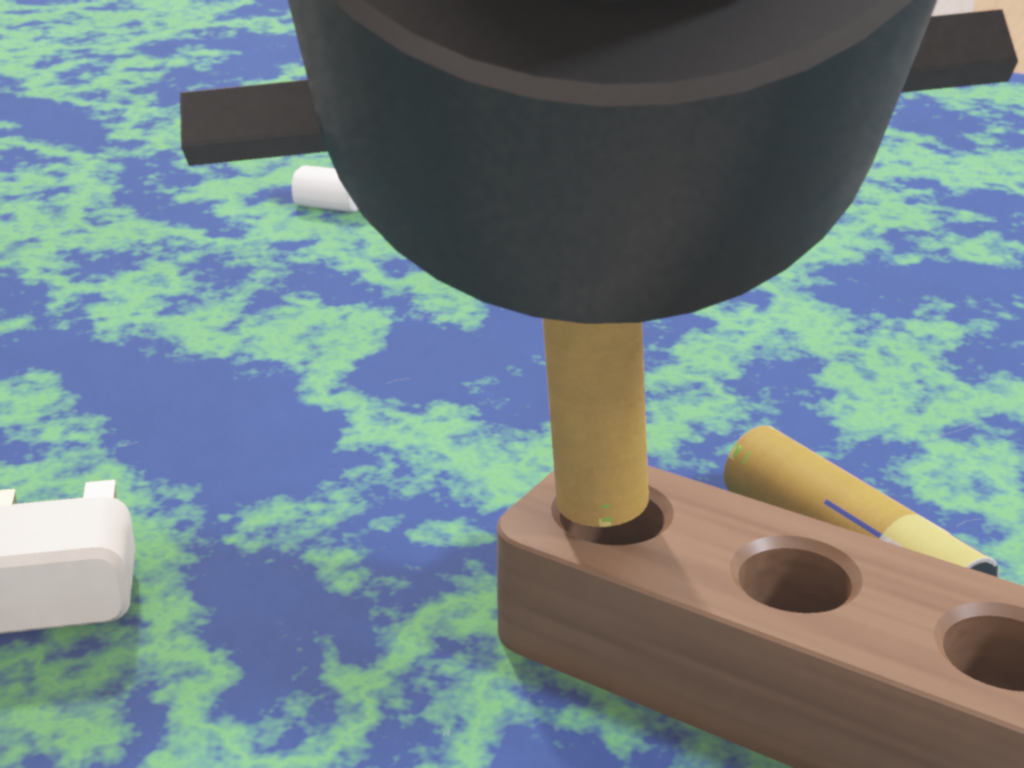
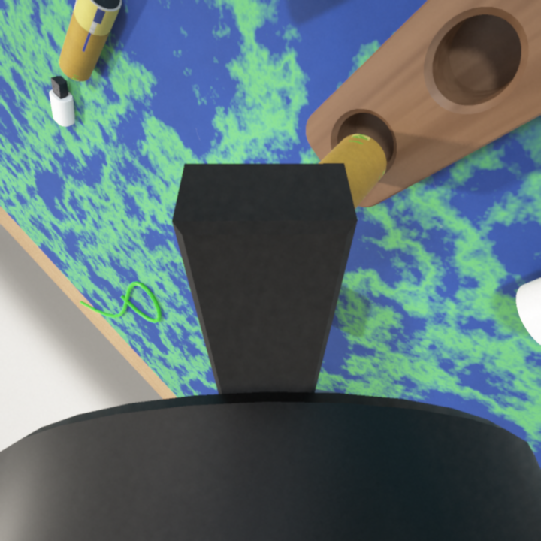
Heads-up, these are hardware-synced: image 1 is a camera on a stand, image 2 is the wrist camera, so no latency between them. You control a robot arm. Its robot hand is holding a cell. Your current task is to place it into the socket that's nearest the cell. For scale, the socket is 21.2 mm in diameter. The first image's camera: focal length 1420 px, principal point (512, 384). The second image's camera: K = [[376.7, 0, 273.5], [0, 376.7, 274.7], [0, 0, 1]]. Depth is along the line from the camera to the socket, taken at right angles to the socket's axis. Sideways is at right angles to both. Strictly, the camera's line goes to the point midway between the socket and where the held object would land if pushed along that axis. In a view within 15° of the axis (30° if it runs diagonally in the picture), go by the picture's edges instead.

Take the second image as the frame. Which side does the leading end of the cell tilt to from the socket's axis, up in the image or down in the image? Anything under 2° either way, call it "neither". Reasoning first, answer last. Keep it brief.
Leading end at (361, 159)
10 mm back along its center line: (347, 174)
If it were straight, that would be at (346, 172)
The difference has a component of 2.3 px down in the image
At about 3.09 px/mm, that's 2.3 / 3.09 = 0.7 mm
Its rear end leans asin(0.7 / 10) = 4° that way, so its leading end points up in the image
Answer: Up
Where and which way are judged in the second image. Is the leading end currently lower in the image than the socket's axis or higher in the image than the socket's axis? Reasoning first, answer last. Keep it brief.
Leading end at (361, 159), socket at (362, 146)
Gap along the axis ≈ 4.0 mm
Pushed straight in, it lands at (366, 155)
Its miss has a component of 9.7 px down in the image
Scale that way ≈ 2.93 px/mm
Offset = 9.7 / 2.93 = 3.3 mm
Answer: Lower
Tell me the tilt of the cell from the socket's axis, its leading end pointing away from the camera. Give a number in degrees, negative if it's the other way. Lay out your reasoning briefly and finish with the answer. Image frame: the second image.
Leading end at (361, 159)
10 mm back along its center line: (347, 174)
If it were straight, that would be at (346, 172)
The difference has a component of 1.2 px farther from the camera
At about 2.58 px/mm, that's 1.2 / 2.58 = 0.5 mm
Its rear end leans asin(0.5 / 10) = 3° that way, so its leading end points closer to the camera
Answer: -3
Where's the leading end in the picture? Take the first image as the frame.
(602, 500)
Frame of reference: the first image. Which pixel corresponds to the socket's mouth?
(612, 510)
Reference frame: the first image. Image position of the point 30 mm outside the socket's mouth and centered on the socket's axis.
(617, 378)
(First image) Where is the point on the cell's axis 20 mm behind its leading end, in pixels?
(597, 415)
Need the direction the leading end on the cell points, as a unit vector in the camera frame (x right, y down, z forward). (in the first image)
[0.08, 0.86, 0.51]
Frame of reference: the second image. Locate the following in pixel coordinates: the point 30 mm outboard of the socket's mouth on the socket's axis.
(315, 184)
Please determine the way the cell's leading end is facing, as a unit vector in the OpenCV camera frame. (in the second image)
[0.57, -0.64, 0.52]
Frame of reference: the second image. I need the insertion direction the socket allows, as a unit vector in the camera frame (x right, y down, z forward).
[0.59, -0.57, 0.57]
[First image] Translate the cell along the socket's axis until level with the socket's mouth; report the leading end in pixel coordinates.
(601, 517)
